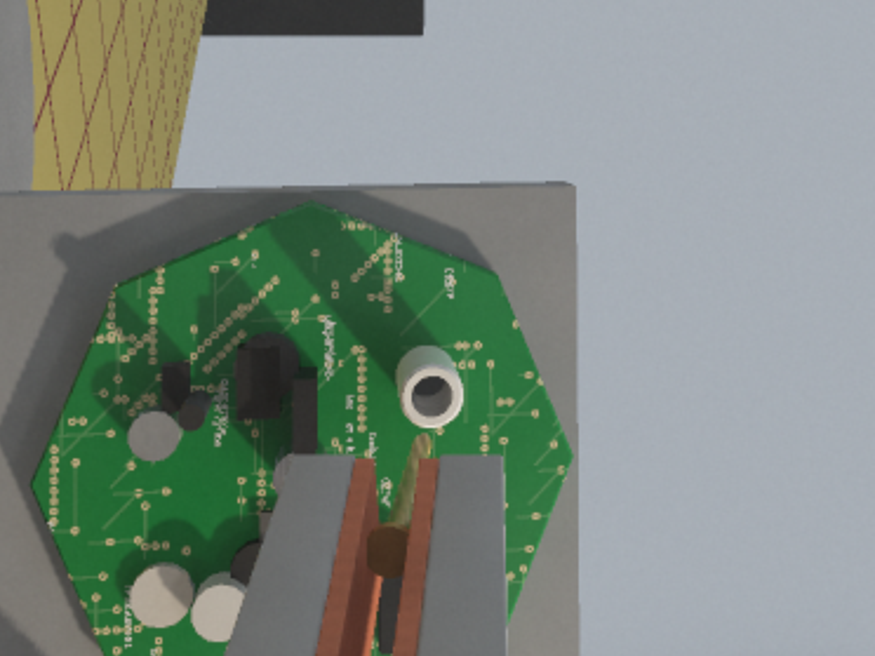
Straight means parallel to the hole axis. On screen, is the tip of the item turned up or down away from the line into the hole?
up

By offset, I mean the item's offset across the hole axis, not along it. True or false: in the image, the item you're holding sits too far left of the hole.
True

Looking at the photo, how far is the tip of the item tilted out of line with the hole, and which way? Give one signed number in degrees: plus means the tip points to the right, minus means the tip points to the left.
9.4°

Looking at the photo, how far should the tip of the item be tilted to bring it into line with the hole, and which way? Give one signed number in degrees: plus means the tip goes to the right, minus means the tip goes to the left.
-9.4°

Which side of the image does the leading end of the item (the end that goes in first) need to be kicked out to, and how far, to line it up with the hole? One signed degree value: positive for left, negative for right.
9.4°

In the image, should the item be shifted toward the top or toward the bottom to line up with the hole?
Toward the top

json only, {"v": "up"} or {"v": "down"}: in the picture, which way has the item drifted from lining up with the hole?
{"v": "down"}

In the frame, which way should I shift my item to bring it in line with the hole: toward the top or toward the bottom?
top
